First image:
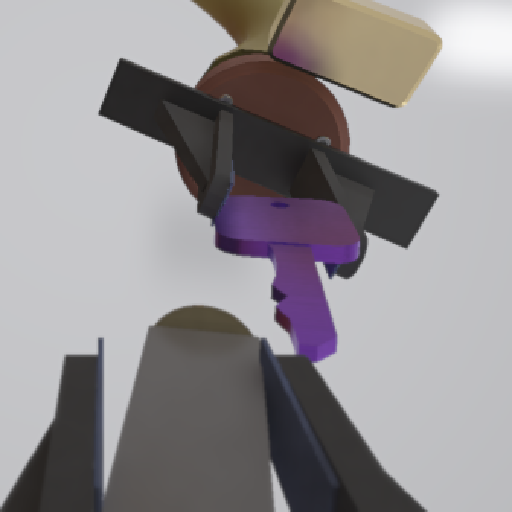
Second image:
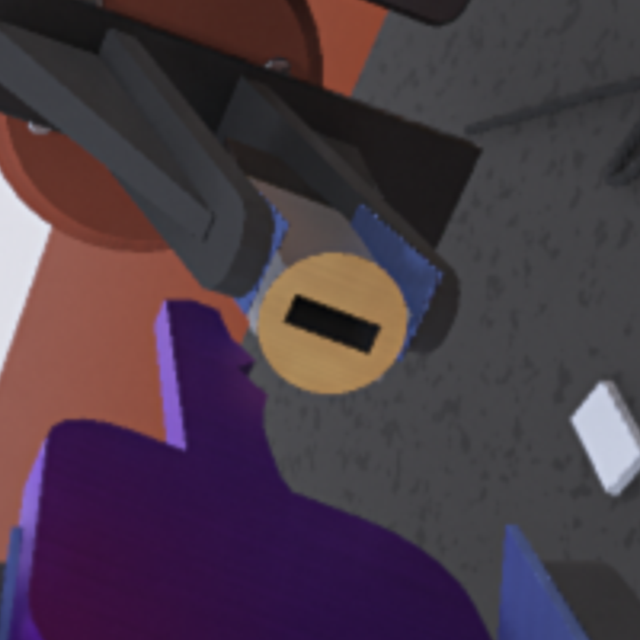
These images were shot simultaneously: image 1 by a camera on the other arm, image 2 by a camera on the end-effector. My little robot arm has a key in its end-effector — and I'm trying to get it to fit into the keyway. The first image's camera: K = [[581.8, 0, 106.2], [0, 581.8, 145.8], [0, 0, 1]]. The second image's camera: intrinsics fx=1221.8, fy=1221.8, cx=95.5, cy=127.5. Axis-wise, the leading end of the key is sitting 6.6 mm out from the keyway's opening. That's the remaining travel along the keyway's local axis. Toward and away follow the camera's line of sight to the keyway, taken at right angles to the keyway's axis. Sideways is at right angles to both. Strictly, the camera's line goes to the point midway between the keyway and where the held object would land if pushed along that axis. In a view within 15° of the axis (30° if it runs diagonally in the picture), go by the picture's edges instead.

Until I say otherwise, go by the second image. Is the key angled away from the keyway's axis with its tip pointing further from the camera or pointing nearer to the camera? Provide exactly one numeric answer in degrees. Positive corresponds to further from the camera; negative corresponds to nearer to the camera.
1
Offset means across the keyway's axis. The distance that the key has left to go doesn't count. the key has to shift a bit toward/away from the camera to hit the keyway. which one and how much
away, 7.6 mm
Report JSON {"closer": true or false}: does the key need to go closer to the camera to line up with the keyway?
{"closer": false}
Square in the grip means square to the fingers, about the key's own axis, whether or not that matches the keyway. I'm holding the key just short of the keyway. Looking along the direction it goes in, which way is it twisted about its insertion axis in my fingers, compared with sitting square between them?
Clockwise
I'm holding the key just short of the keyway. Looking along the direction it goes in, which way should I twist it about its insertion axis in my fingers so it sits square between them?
Counterclockwise
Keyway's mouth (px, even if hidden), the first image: x=202, y=358
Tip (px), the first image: x=307, y=353
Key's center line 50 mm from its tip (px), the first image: x=280, y=220
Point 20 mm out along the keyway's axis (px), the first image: x=207, y=286
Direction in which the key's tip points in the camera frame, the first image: [-0.21, 0.23, -0.95]
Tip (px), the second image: x=201, y=316
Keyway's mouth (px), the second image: x=332, y=324
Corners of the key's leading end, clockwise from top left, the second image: x=193, y=299, x=219, y=309, x=208, y=333, x=183, y=323
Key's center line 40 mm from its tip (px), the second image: x=252, y=553
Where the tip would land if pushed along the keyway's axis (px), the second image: x=195, y=291
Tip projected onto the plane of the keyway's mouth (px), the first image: x=314, y=384
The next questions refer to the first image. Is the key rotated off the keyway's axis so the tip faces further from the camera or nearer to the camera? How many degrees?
Further, 1°
